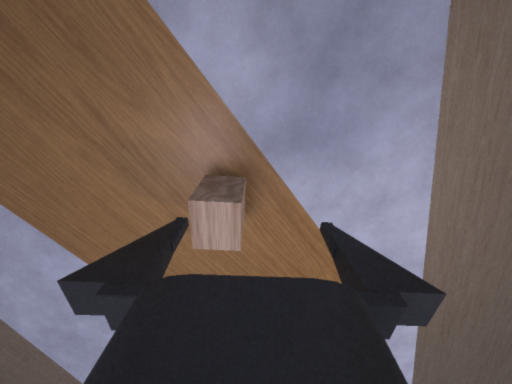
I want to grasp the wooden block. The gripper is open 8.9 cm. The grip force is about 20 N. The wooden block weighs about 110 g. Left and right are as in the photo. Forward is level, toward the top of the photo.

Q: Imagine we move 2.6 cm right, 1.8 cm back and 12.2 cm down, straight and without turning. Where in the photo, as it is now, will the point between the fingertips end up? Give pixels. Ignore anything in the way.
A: (276, 181)

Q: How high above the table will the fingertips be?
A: -0.7 cm

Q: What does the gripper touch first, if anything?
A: The wooden block
